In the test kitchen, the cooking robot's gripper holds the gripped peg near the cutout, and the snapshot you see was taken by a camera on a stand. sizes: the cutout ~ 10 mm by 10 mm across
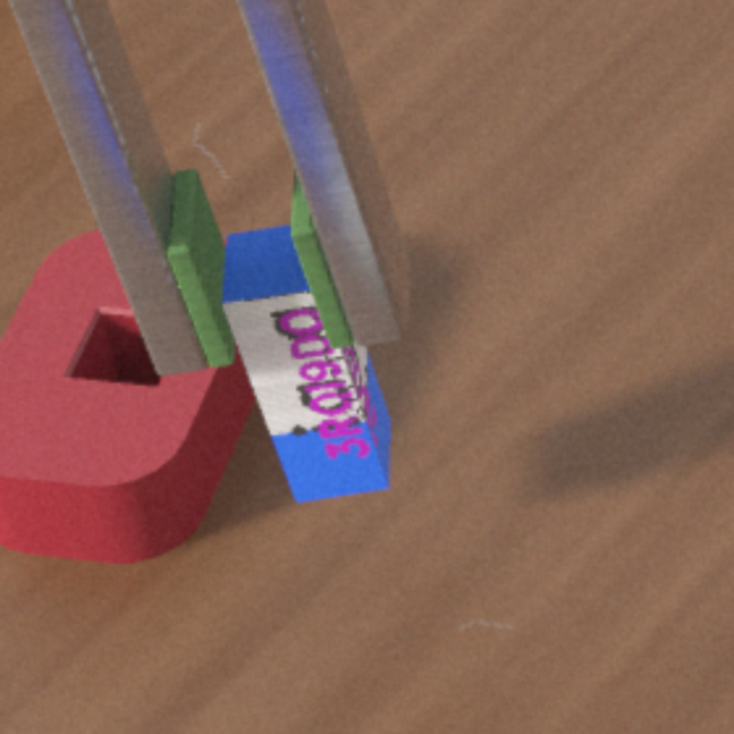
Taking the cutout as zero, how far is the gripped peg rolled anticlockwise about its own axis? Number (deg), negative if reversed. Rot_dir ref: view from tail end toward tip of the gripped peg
15.3

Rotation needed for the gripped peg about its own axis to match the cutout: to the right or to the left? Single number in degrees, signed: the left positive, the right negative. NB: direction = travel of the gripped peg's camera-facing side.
15.3

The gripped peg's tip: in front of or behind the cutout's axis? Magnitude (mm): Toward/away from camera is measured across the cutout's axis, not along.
25.4 mm in front

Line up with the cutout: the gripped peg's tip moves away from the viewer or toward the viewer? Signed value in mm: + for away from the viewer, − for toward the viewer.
25.4

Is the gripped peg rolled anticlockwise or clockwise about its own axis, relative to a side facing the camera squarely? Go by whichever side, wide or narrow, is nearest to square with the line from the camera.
Clockwise

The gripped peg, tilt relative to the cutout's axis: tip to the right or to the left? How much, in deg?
5.2° right

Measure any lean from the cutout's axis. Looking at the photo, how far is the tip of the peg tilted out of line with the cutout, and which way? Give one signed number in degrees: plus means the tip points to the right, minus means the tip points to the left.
5.2°
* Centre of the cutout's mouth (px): (128, 346)
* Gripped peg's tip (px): (344, 460)
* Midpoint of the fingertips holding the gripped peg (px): (285, 317)
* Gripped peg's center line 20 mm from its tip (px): (297, 331)
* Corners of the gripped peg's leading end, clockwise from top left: (300, 433), (390, 419), (388, 488), (296, 502)
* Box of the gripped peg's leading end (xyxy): [296, 419, 390, 502]
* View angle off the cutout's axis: 46.8°
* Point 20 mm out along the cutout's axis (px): (93, 211)
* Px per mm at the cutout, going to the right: 9.5
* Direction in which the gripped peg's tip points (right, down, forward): [0.12, 0.72, 0.69]
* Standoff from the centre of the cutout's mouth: 0.7 mm
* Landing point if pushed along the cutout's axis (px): (345, 465)
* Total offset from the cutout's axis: 31.7 mm
